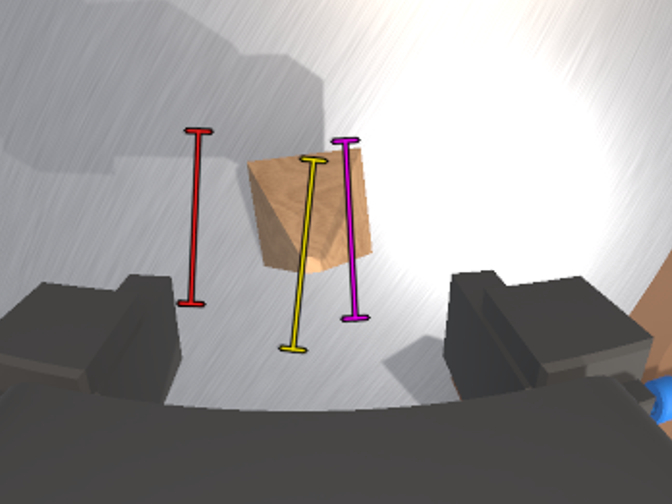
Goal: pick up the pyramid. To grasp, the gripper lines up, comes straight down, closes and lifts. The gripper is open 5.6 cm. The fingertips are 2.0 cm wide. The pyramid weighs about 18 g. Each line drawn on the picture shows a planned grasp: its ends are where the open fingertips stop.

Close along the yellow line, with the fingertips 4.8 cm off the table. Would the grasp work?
No.
